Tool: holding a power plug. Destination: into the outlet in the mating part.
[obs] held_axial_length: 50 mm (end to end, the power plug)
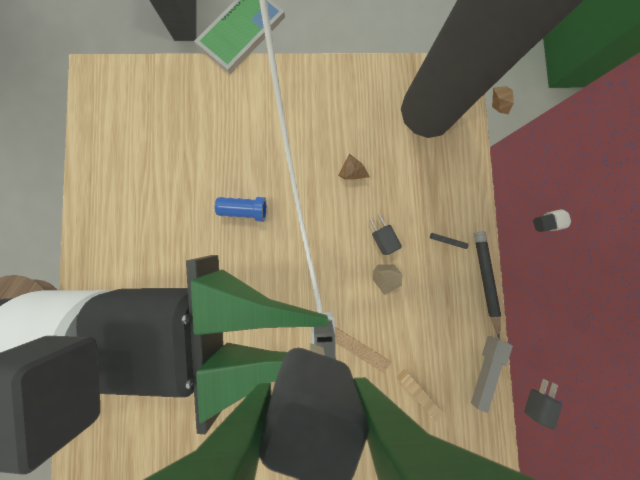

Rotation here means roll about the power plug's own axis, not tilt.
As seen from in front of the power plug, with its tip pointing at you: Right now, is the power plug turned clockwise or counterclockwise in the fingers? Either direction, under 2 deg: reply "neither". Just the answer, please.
counterclockwise
